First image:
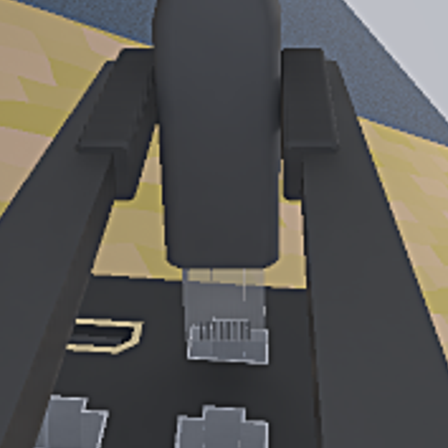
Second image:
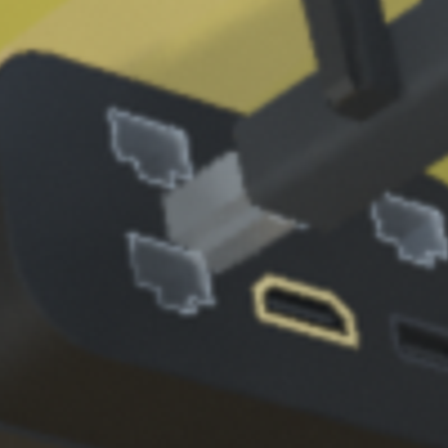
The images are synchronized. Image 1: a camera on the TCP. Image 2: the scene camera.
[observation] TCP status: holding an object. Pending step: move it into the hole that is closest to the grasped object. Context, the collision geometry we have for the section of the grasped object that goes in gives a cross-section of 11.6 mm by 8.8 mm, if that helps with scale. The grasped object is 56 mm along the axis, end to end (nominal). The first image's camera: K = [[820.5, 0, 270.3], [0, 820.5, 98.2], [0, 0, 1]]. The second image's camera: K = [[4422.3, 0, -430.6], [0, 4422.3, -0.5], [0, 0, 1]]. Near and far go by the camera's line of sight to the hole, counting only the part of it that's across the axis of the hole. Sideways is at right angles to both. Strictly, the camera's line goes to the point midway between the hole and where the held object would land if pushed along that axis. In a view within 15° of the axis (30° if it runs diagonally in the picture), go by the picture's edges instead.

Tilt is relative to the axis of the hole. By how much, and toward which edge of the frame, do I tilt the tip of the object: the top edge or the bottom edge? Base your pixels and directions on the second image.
3° toward the bottom edge

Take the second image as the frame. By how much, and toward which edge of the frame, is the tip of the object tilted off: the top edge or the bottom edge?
3° toward the top edge
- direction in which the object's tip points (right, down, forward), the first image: [0.00, 0.91, 0.41]
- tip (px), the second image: [197, 232]
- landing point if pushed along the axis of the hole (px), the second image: [171, 252]
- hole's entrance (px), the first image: [228, 344]

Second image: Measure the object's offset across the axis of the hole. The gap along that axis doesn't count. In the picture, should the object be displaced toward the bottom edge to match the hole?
Yes
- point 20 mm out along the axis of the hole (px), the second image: [269, 195]
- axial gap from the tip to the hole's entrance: 5.5 mm
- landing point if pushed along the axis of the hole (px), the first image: [224, 356]
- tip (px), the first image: [226, 328]

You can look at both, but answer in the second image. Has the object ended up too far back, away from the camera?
Yes

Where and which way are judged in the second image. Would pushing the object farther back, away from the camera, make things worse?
Yes

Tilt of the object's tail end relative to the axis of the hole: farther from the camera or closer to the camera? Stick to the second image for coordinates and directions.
farther

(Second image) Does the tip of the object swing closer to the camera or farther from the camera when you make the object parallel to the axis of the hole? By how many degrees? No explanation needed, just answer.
4 deg farther
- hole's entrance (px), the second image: [170, 269]
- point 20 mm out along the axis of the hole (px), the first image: [237, 237]
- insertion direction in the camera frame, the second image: [-0.53, 0.51, 0.68]
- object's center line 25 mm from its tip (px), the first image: [222, 183]

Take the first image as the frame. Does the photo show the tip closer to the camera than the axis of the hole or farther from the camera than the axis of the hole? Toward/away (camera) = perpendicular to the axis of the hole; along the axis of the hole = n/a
closer

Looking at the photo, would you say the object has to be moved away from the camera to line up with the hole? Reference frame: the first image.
Yes

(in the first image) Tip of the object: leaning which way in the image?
Right

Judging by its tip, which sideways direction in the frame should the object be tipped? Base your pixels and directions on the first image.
Left
